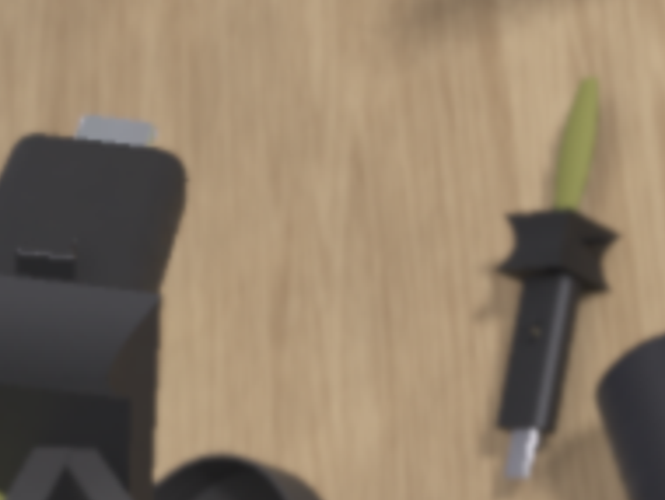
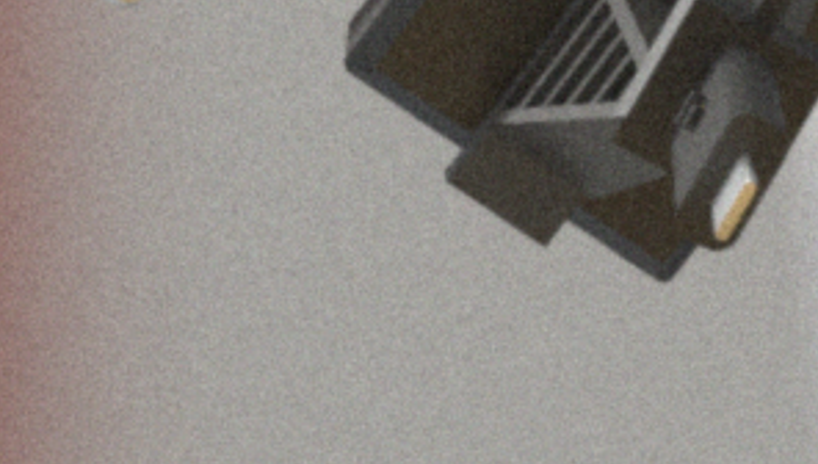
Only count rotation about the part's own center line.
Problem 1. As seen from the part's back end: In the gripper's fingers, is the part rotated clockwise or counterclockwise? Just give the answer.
clockwise
